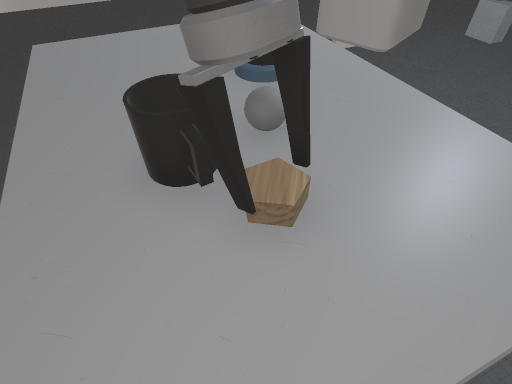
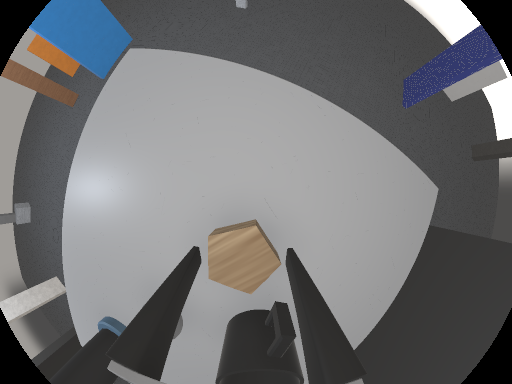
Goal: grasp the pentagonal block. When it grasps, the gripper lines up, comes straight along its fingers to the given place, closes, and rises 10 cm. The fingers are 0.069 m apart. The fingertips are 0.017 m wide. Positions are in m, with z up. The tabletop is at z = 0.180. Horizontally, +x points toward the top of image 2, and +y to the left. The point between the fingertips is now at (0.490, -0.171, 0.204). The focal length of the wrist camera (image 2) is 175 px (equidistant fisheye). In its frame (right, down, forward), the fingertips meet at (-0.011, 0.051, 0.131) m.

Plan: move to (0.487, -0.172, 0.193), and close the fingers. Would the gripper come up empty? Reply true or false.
false
